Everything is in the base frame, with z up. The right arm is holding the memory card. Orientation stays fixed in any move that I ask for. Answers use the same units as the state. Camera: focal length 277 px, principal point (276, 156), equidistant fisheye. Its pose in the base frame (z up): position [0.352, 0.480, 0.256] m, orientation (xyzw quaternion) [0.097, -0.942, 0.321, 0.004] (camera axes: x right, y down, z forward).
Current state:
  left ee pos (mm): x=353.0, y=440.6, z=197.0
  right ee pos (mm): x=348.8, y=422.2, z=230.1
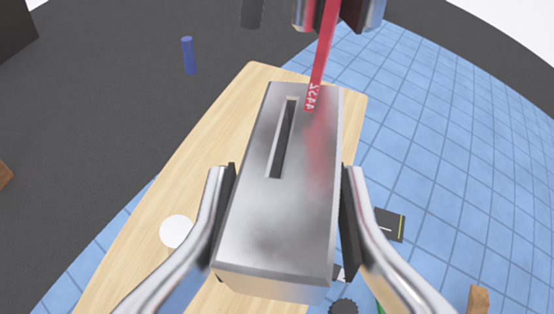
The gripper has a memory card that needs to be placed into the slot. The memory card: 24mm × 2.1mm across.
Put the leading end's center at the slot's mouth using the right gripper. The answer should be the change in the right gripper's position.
x=5.6, y=16.4, z=-3.2
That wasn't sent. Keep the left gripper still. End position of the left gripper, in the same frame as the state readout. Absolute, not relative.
x=353.0, y=440.6, z=197.0
